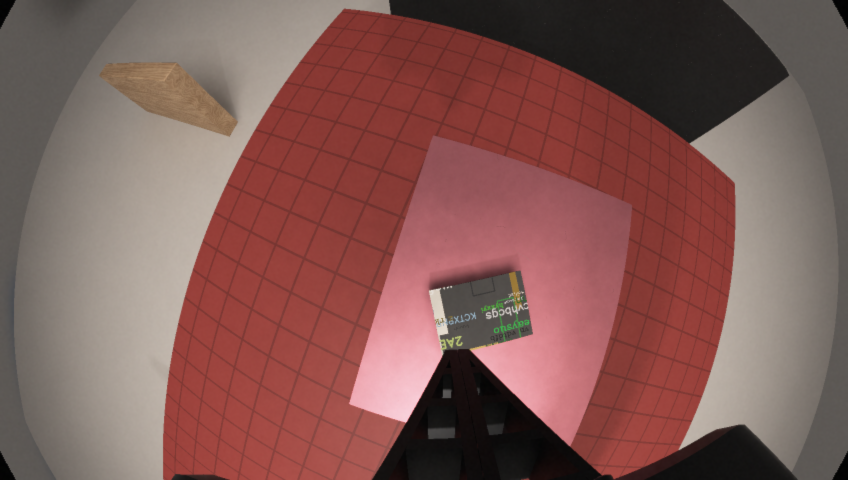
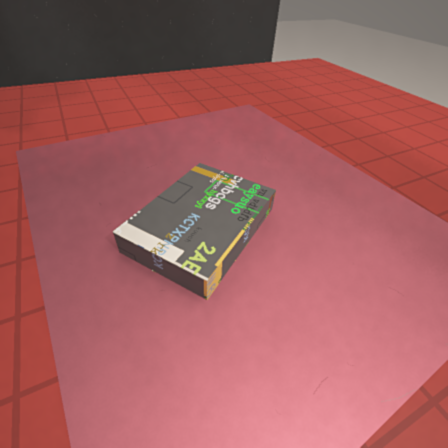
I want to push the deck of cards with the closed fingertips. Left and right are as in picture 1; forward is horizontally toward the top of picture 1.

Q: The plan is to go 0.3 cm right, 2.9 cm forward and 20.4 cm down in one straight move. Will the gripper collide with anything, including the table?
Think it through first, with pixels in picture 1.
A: Path of the gripper's tip: [456, 361] to [440, 286]
Height above the table: 18.2 cm to -2.2 cm
After 16.6 cm, a finger hits the deck of cards at [445, 297].
Answer: Yes.
